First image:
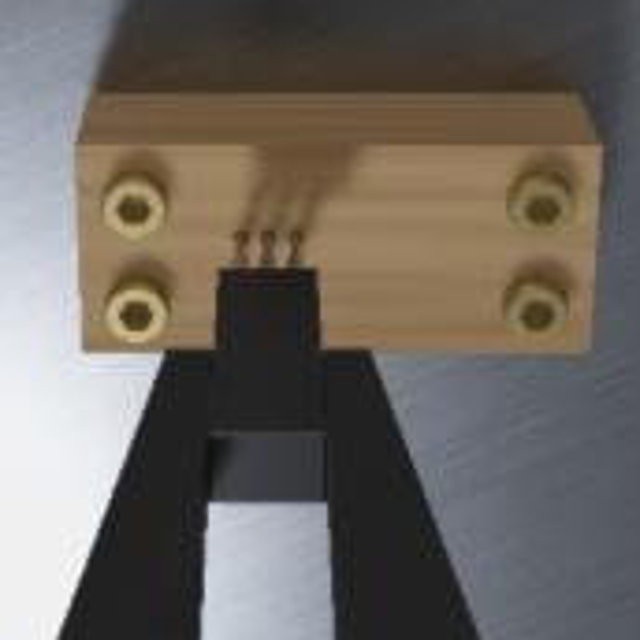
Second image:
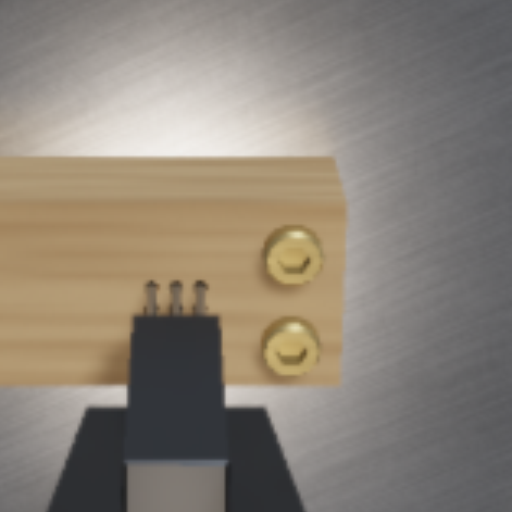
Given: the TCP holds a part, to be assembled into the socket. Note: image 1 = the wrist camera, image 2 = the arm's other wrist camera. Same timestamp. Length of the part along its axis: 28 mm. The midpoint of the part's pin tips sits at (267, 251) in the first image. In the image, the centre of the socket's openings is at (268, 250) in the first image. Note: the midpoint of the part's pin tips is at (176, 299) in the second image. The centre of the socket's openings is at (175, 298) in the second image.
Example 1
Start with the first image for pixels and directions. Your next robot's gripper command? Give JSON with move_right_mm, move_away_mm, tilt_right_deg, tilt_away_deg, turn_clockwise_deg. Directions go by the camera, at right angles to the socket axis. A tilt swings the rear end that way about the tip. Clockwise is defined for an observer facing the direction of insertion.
{"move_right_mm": 0.1, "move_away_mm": 0.0, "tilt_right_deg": 0, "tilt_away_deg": 0, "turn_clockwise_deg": 0}
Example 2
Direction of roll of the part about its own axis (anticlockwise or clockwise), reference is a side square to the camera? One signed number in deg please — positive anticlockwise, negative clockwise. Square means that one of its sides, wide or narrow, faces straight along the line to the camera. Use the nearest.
0
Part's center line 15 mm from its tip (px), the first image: (267, 355)
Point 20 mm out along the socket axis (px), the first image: (268, 395)
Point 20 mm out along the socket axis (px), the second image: (175, 427)
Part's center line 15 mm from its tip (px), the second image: (176, 392)
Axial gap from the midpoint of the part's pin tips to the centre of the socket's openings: 0.2 mm
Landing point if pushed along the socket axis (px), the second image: (176, 298)
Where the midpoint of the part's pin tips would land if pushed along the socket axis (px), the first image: (267, 250)
